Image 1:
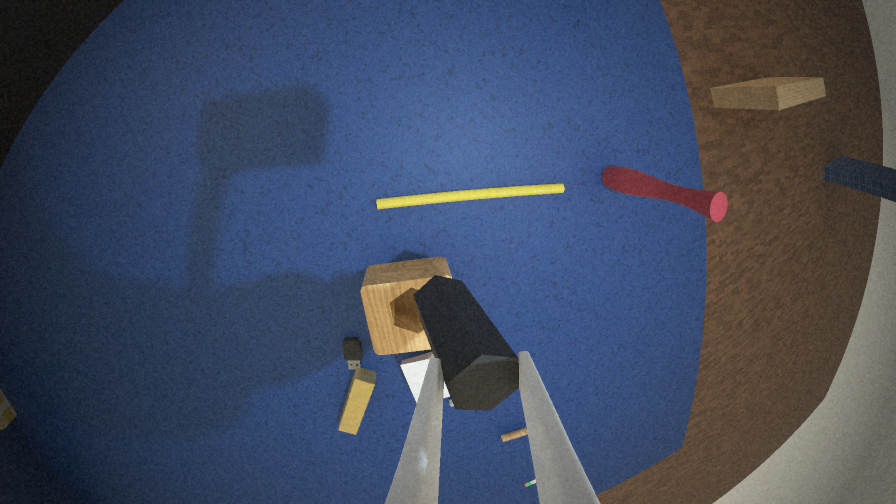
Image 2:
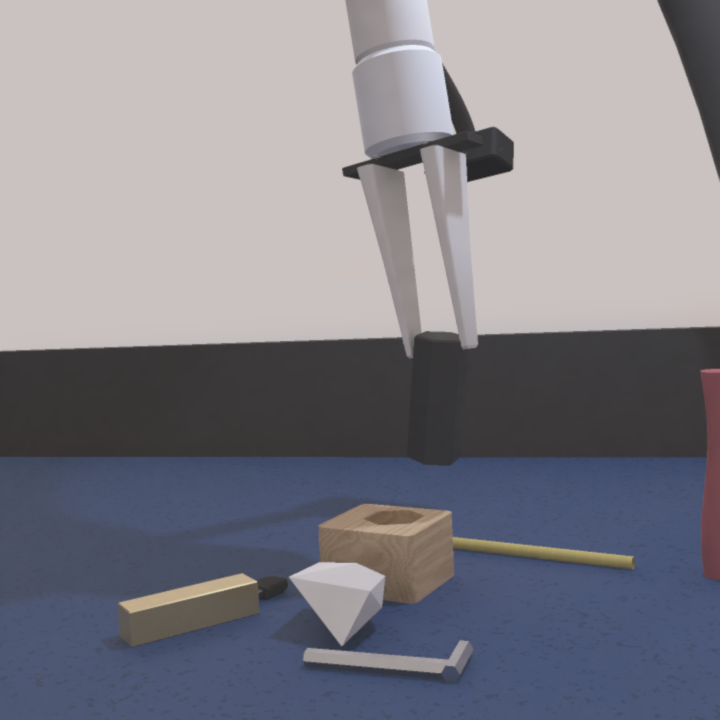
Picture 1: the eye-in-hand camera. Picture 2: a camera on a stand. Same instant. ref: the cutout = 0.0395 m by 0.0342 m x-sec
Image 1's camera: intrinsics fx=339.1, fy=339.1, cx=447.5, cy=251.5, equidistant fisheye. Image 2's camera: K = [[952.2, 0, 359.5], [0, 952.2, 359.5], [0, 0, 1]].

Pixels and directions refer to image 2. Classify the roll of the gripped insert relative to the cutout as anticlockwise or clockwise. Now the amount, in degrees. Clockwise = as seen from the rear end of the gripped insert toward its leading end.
5° anticlockwise

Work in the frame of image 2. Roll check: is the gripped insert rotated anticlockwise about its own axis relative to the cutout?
yes
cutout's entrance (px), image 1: [414, 311]
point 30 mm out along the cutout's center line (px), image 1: [416, 333]

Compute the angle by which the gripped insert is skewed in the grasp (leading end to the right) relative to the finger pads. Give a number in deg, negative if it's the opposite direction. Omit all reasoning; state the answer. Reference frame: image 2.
-17

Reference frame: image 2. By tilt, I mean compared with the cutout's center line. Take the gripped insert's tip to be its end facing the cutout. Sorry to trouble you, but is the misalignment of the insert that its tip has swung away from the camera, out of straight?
Yes

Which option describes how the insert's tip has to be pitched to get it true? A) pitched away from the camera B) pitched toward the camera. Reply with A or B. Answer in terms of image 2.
B
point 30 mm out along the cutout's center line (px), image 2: [391, 470]
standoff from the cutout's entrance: 34.2 mm
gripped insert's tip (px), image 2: [433, 458]

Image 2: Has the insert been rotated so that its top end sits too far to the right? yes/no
yes
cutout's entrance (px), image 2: [394, 517]

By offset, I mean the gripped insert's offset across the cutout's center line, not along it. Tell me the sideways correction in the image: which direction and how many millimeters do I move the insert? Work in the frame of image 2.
Left, 27.4 mm
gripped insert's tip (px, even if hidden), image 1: [440, 299]
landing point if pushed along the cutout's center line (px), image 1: [435, 277]
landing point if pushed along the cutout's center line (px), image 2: [436, 510]

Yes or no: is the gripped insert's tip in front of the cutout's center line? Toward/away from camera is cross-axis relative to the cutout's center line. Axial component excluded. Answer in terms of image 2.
no

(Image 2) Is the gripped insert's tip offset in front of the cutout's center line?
no
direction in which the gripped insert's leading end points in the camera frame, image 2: [-0.05, 0.98, 0.21]
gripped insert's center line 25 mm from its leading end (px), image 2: [436, 420]
